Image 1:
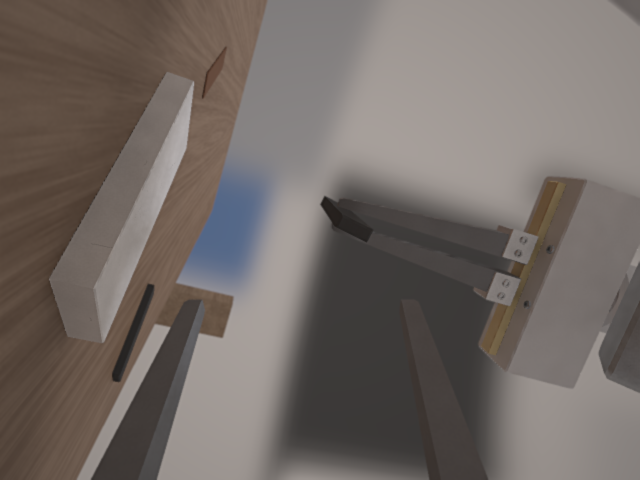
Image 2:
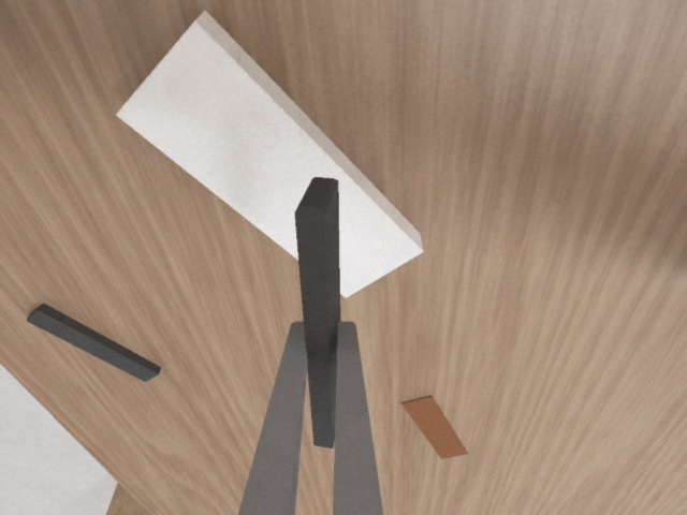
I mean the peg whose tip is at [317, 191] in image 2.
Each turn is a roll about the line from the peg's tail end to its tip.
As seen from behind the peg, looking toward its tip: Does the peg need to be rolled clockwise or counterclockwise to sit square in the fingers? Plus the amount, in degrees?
clockwise, 10 degrees
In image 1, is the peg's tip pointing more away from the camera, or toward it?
toward
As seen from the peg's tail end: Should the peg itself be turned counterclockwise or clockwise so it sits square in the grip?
clockwise
